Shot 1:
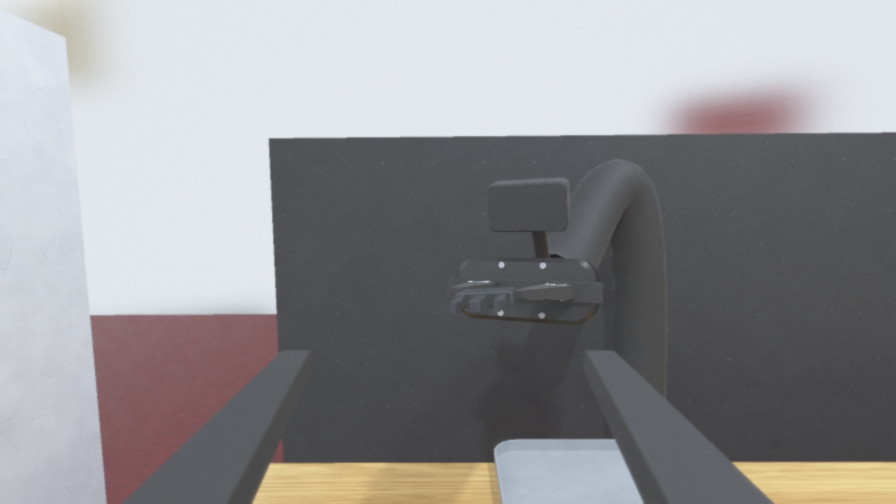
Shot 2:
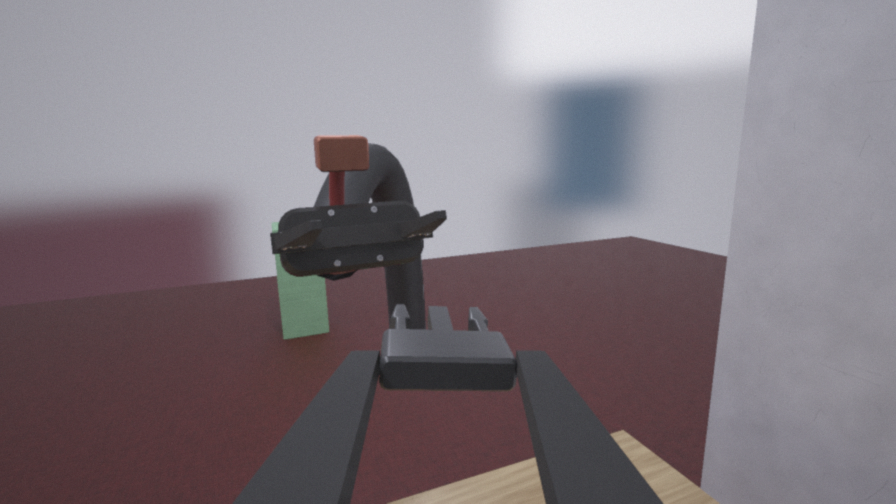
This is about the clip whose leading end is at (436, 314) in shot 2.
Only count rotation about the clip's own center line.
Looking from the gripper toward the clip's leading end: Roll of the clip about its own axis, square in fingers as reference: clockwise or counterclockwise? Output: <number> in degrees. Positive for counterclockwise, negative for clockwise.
-4

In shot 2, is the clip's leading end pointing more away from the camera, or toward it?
Away

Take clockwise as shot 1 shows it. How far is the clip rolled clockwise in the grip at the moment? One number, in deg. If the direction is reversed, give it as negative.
-4
